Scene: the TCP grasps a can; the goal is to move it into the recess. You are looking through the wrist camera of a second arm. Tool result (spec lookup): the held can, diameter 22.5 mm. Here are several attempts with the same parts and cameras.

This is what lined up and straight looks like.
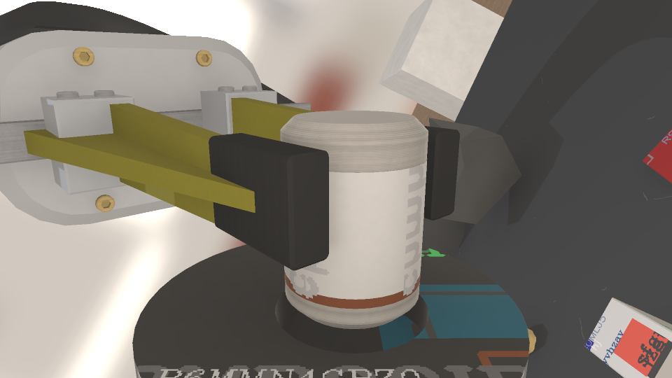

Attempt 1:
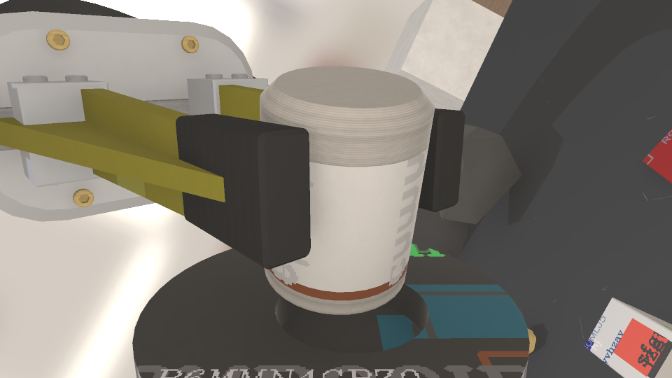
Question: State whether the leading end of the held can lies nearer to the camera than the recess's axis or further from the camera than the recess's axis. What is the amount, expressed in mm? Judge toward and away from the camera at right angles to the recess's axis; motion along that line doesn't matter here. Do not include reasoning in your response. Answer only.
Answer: Nearer, 2.6 mm
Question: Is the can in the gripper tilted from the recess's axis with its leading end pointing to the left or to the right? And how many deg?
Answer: Left, 3°
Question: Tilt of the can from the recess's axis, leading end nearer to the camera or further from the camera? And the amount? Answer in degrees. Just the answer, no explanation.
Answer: Further, 14°

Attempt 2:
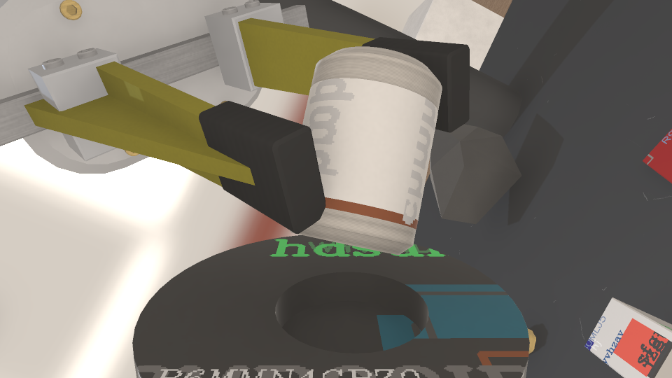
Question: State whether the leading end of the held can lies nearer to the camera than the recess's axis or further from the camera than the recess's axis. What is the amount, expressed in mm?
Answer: Further, 1.6 mm
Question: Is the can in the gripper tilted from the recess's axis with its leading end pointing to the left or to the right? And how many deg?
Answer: Left, 11°
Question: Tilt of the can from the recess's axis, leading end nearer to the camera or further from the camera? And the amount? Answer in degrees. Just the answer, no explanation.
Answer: Nearer, 22°

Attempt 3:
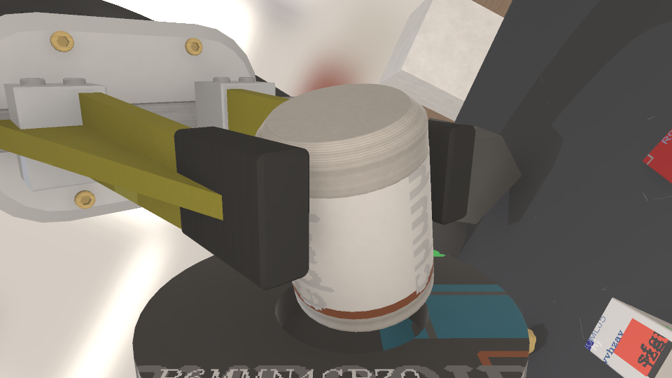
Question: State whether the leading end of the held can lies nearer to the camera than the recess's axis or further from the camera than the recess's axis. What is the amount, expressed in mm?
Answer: Nearer, 1.9 mm
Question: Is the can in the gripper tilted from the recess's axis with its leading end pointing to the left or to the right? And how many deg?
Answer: Right, 8°
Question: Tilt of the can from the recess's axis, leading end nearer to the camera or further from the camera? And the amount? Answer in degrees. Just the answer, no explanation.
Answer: Further, 17°

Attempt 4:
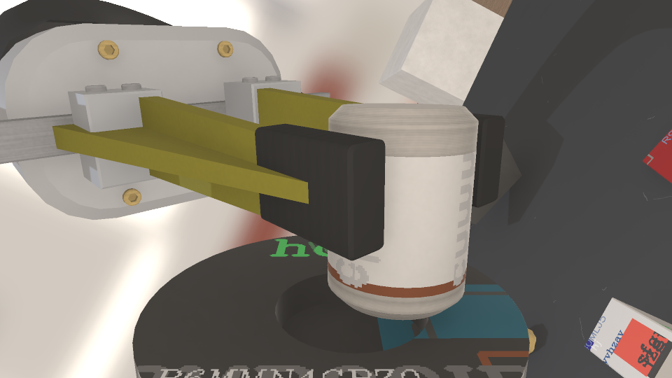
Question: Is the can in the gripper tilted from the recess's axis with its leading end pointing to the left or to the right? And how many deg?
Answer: 0°
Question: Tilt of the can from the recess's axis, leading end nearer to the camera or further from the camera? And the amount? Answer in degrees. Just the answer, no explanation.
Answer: Nearer, 2°

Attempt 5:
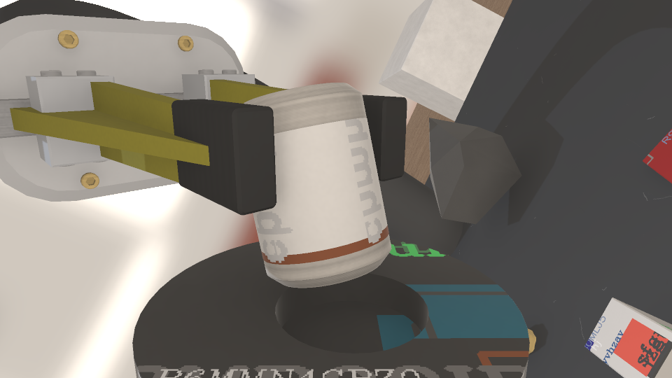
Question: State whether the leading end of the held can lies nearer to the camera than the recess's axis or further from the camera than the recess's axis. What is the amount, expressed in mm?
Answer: Further, 4.0 mm
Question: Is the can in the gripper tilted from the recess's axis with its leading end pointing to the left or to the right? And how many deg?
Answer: Right, 12°
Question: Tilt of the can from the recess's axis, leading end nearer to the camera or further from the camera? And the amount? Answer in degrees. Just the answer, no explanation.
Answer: Nearer, 10°

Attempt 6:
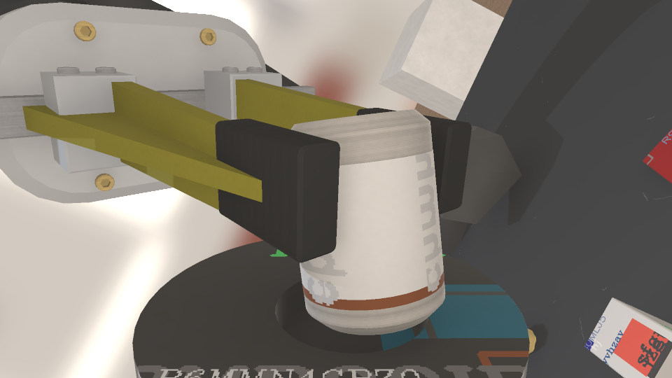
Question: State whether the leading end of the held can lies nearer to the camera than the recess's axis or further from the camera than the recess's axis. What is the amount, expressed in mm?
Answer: Nearer, 3.3 mm
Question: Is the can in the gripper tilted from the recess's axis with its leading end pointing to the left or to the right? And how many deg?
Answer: Right, 7°
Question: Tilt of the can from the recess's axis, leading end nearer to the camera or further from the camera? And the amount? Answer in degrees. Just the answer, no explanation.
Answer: Nearer, 7°

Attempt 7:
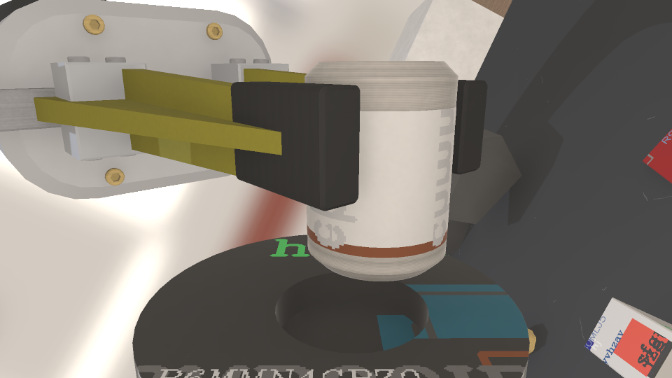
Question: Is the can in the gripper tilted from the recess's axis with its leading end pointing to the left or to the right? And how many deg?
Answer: 0°
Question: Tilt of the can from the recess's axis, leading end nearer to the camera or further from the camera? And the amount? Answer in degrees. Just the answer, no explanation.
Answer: 0°
